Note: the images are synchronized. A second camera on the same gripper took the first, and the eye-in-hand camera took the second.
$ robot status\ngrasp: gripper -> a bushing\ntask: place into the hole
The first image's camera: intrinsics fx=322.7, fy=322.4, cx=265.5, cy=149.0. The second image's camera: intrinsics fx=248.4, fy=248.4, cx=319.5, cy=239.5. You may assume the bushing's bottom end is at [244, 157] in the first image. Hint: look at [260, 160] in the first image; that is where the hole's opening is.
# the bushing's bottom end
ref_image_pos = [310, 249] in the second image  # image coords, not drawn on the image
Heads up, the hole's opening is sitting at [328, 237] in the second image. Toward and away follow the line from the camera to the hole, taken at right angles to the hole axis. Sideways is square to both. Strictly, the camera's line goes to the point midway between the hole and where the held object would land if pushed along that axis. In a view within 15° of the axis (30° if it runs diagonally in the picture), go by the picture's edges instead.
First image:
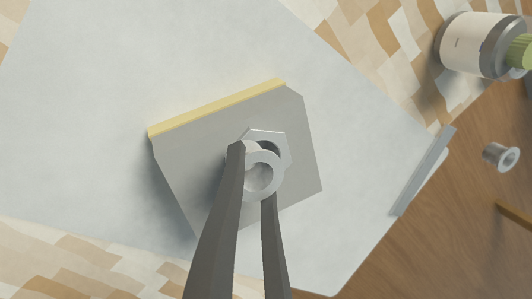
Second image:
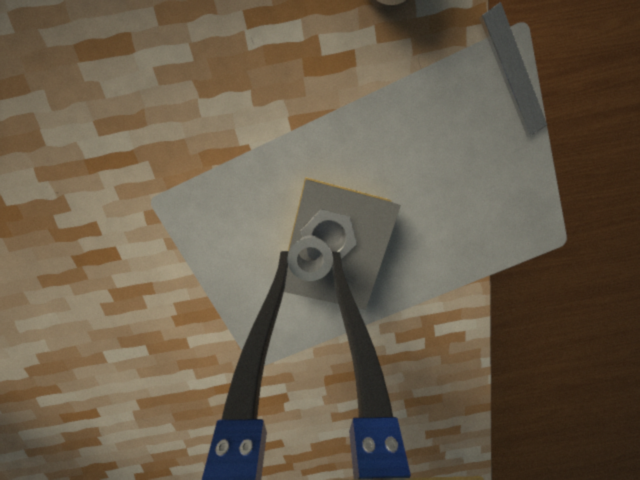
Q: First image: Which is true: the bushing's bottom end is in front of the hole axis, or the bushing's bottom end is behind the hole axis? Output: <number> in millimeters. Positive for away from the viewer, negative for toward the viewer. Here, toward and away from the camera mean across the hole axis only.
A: -15
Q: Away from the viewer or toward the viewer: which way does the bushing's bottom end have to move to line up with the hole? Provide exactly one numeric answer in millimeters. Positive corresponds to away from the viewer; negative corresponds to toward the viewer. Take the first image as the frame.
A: 15
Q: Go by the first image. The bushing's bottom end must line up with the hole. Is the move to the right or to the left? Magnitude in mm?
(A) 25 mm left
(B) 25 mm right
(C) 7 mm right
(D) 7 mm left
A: C
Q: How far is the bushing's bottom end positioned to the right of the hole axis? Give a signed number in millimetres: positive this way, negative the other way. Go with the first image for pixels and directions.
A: -7
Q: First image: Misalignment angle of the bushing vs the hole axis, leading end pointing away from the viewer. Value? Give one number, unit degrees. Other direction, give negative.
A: -1
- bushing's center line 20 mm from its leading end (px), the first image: [255, 174]
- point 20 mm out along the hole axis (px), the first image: [272, 175]
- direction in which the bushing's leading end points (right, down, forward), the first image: [-0.36, -0.43, 0.83]
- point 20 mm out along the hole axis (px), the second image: [330, 244]
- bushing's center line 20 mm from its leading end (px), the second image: [310, 258]
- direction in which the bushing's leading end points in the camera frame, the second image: [-0.05, -0.26, 0.96]
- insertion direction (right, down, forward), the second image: [-0.03, -0.26, 0.97]
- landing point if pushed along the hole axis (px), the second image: [310, 246]
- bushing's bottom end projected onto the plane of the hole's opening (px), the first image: [239, 150]
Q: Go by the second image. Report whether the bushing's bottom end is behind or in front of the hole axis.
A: behind
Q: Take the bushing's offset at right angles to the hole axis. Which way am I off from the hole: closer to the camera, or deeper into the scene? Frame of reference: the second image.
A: Deeper into the scene.
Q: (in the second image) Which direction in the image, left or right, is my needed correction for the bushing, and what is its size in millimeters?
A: Right, 16 mm
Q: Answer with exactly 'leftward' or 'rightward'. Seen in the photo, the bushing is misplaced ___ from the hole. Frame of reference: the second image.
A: leftward
